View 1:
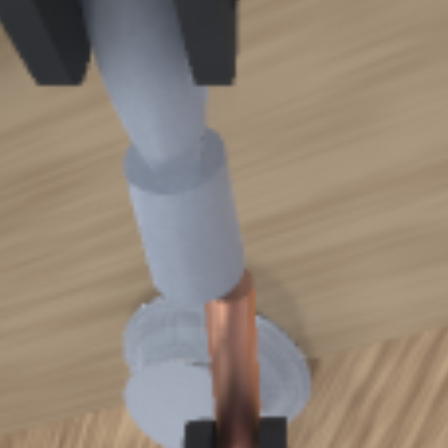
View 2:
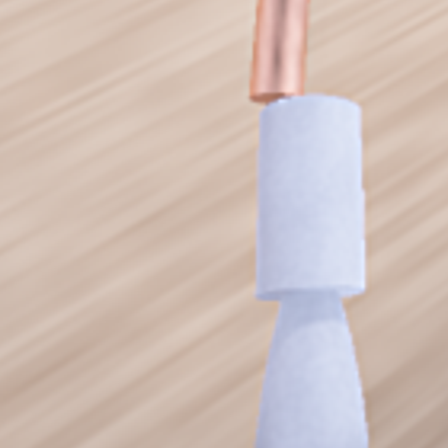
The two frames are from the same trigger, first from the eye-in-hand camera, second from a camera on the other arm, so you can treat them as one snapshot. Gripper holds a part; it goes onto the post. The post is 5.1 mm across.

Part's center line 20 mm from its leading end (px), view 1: [167, 126]
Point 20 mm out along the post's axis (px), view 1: [217, 130]
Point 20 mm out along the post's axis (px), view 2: [258, 337]
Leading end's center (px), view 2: [309, 109]
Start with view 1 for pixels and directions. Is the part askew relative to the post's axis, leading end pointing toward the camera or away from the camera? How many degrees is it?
4° away
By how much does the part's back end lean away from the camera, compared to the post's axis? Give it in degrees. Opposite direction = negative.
-4
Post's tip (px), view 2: [276, 99]
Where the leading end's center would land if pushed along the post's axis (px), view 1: [199, 272]
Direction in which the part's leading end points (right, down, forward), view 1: [0.05, 0.77, 0.64]
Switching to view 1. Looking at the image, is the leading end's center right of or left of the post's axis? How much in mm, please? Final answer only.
2.8 mm left
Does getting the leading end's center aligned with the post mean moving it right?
Yes
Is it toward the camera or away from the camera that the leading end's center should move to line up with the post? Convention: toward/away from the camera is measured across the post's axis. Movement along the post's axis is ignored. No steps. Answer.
Toward
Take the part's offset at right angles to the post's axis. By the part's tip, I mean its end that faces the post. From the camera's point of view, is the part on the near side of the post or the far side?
The far side.
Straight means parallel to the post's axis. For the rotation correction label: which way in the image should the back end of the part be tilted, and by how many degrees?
Right, 5°
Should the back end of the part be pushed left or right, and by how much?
Right, 5°
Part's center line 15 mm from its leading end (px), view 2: [310, 279]
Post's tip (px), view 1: [228, 283]
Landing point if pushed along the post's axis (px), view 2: [310, 103]
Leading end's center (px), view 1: [199, 268]
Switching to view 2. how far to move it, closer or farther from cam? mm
closer, 1.2 mm
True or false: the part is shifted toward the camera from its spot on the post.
False
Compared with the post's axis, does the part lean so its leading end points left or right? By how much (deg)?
3° left
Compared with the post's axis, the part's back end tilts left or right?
Right
